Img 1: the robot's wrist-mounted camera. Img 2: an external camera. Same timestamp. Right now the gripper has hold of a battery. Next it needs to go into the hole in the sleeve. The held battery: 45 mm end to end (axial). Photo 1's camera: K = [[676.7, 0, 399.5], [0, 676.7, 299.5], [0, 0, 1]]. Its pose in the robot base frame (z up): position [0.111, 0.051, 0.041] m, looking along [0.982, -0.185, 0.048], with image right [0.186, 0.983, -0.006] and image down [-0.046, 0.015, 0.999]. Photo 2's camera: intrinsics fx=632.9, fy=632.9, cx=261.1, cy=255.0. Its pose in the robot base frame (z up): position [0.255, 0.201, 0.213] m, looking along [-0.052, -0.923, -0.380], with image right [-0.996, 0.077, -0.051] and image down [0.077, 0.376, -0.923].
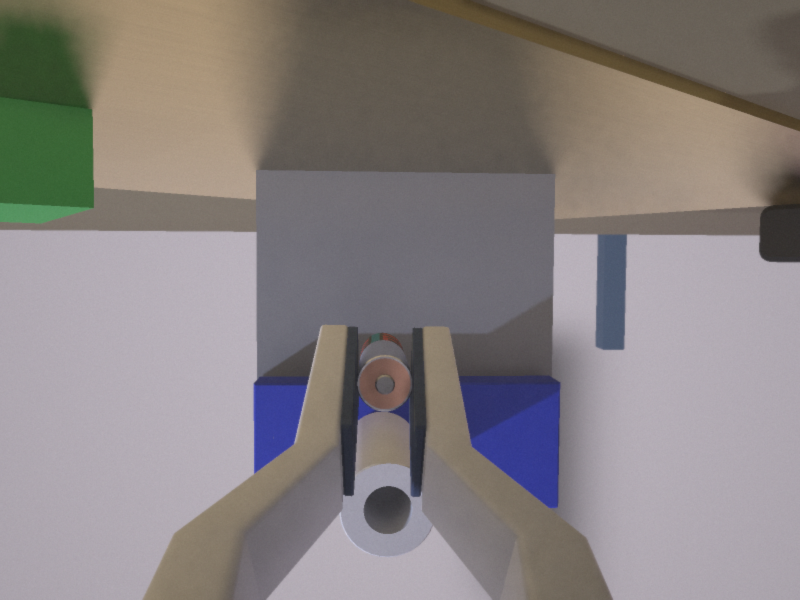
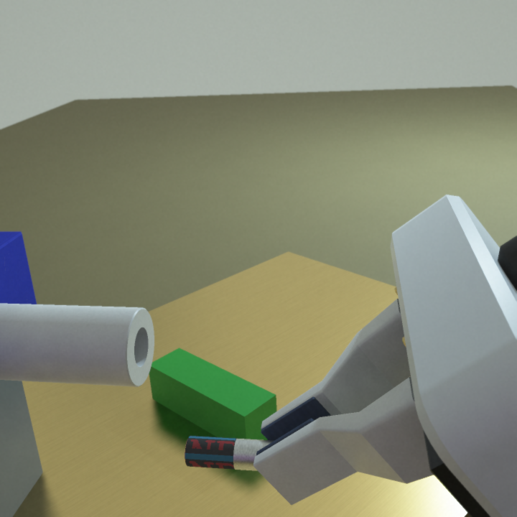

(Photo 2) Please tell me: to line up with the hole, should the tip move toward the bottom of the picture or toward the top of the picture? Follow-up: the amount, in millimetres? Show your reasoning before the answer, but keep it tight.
Tip at (188, 451), hole at (141, 347)
Gap along the axis ≈ 11.2 mm
Pushed straight in, it lands at (158, 448)
Its miss has a component of 100.6 px toward the bottom of the picture
Scale that way ≈ 2.96 px/mm
Offset = 100.6 / 2.96 = 34.0 mm
Answer: 34.0 mm up
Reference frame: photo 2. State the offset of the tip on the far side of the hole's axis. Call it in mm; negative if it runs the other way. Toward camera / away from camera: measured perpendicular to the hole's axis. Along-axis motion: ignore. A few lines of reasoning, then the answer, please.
Photo 2: tip at (188, 451), hole at (141, 347)
Photo 1: tip at (382, 353), hole at (388, 510)
Let g be the gap along the axis, d the offset away from photo 2's camera, and s the offset downward in photo 2
s ≈ 34.1 mm
In photo 2 it looks 19.0 mm out along the axis: 0.94 g + 0.34 d - 0.03 s = 19.0
In photo 1 it looks -37.2 mm out along the axis: 0.34 g - 0.63 d - 0.69 s = -37.2
Solving: g = 11.3 mm, d = 27.8 mm
Answer: 27.8
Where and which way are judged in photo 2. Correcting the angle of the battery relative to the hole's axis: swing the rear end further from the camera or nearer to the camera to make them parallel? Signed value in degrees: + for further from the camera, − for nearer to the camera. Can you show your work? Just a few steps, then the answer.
If it were straight, the battery would be seen about 75° from end-on
It's seen about 75° from end-on
Its rear end leans 75 - 75 = 0°
Answer: 0
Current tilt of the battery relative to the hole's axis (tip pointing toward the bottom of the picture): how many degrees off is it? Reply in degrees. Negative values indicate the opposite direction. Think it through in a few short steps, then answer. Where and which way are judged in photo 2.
Tip at (188, 451)
20 mm back along its center line: (242, 454)
If it were straight, that would be at (242, 454)
The difference has a component of 0.5 px toward the top of the picture
At about 2.95 px/mm, that's 0.5 / 2.95 = 0.2 mm
Its rear end leans asin(0.2 / 20) = 1° that way, so its tip points toward the bottom of the picture
Answer: 1
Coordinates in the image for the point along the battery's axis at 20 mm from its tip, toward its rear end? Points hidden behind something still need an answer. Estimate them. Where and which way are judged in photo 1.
(383, 365)
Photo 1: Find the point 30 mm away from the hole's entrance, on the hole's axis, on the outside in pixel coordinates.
(392, 557)
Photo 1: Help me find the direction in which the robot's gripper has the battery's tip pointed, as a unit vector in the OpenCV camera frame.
[-0.04, -0.05, 1.00]
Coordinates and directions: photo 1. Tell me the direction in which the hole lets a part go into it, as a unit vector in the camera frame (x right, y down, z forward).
[-0.05, -0.05, 1.00]
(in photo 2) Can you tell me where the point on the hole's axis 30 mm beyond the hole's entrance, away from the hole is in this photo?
(229, 350)
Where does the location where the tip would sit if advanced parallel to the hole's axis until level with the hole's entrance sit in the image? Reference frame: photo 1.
(381, 348)
